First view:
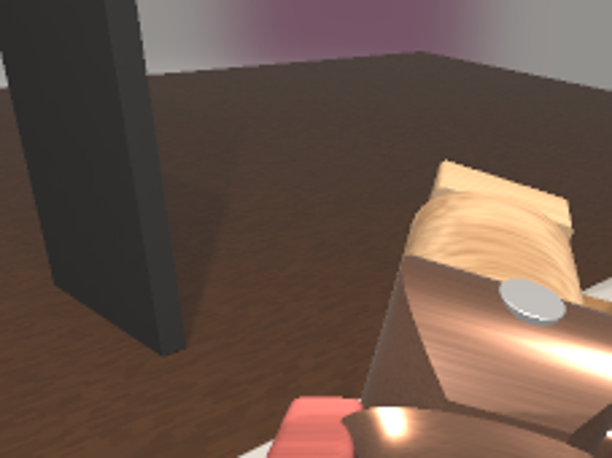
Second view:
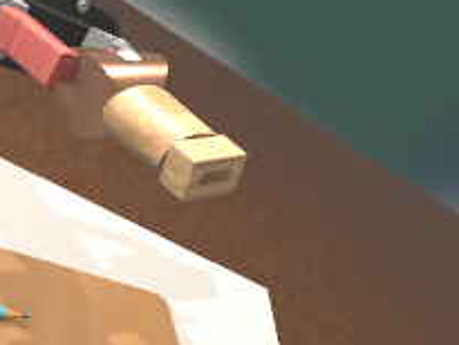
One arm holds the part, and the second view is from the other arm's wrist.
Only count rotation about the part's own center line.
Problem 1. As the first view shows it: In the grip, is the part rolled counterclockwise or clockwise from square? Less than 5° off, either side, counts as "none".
clockwise
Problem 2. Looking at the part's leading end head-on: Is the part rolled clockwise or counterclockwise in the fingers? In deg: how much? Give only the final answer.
18° counterclockwise
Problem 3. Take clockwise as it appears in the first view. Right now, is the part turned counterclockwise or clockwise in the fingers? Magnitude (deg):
18° clockwise
